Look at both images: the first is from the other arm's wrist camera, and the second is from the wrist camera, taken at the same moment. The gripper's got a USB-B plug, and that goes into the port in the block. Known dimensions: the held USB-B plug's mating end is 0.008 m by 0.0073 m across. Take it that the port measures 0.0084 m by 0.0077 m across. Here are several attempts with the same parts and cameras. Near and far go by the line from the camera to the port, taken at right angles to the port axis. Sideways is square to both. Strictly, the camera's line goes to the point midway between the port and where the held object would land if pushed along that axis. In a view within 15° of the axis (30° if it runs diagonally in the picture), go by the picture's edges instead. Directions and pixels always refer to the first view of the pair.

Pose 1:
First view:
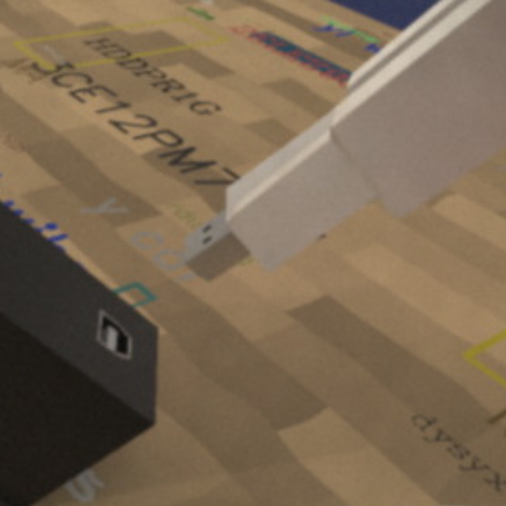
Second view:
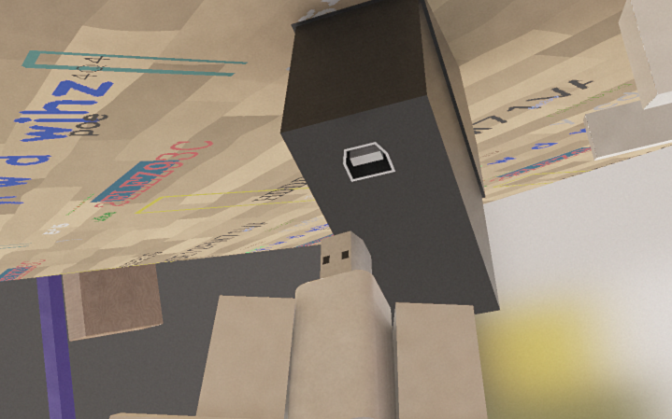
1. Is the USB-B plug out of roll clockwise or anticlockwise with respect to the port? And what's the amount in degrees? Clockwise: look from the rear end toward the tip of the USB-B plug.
anticlockwise, 2°
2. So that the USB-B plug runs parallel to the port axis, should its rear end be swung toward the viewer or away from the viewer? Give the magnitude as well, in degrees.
away, 1°
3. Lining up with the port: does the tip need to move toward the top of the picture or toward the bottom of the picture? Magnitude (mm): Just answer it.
down, 1.8 mm
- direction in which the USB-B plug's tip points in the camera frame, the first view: [-0.71, 0.47, 0.52]

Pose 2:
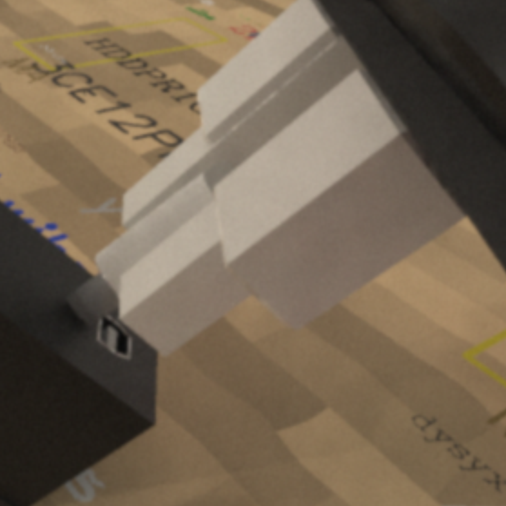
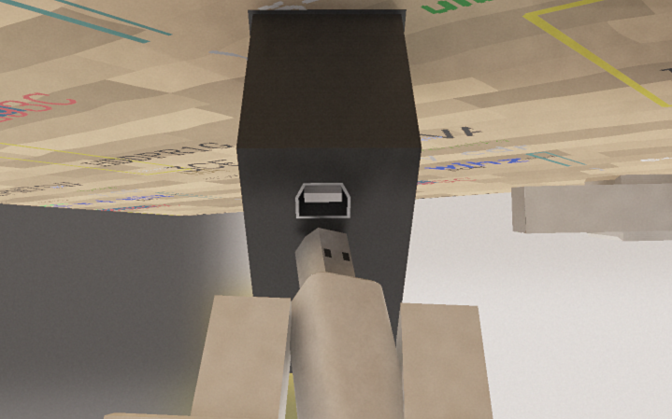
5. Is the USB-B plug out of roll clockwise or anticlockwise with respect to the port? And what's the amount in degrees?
clockwise, 25°
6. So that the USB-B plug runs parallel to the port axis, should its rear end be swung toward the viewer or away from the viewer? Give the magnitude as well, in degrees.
away, 7°
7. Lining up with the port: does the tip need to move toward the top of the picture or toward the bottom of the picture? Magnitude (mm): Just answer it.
down, 8.4 mm
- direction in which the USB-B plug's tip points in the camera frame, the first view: [-0.67, 0.43, 0.60]

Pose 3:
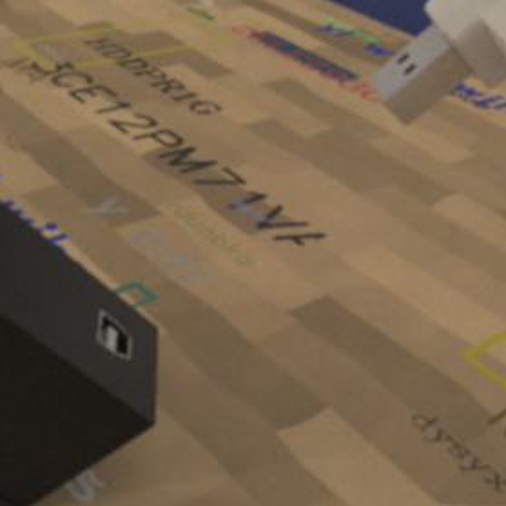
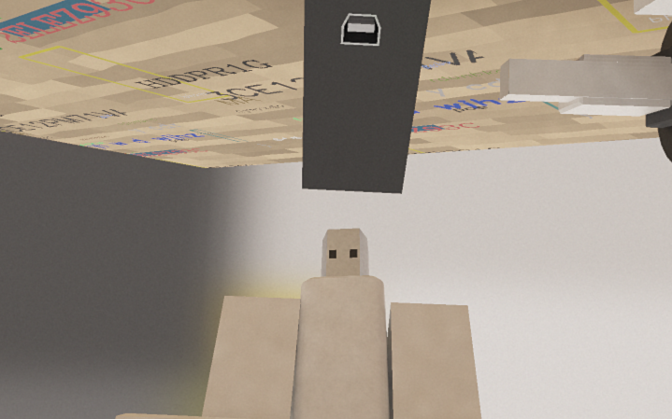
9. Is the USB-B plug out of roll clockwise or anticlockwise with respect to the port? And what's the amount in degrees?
anticlockwise, 7°
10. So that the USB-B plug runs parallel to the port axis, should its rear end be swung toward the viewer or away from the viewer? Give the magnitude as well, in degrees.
away, 1°
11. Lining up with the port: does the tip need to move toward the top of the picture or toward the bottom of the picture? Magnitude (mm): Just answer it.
down, 2.9 mm
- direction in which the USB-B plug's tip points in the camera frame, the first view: [-0.66, 0.53, 0.53]

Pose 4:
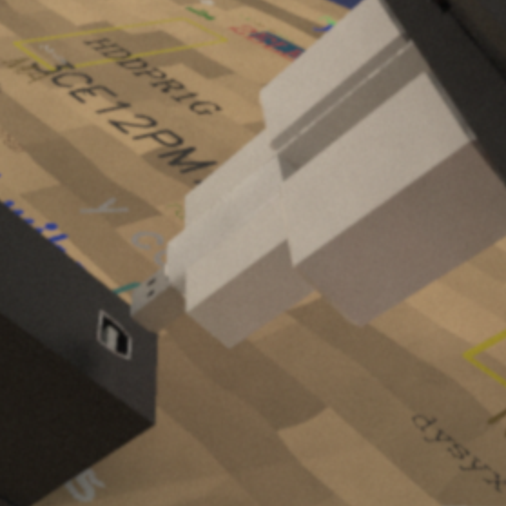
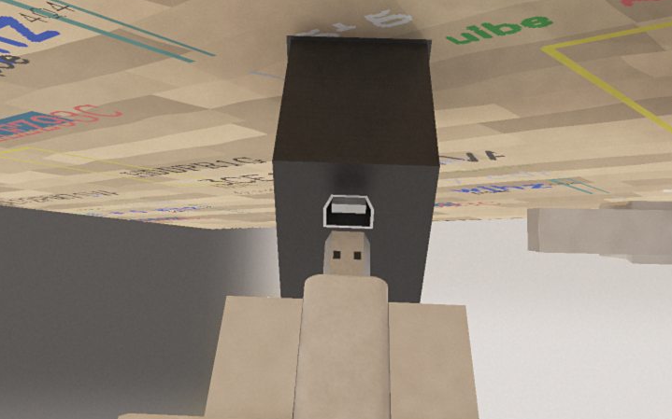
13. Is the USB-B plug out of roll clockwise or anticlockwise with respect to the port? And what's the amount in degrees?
0°
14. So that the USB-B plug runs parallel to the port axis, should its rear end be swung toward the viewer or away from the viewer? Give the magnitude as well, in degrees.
0°
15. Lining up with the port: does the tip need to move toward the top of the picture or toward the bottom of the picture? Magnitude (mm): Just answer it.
0.0 mm
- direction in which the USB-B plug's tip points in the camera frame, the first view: [-0.69, 0.52, 0.51]
